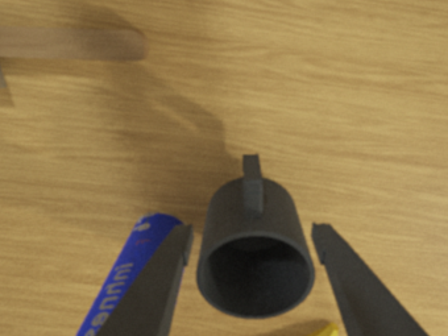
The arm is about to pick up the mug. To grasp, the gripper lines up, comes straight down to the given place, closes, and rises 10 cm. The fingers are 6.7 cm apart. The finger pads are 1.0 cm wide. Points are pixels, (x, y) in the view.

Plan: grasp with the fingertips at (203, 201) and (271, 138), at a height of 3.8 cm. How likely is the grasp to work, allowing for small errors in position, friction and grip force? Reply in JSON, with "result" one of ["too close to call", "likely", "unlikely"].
{"result": "unlikely"}
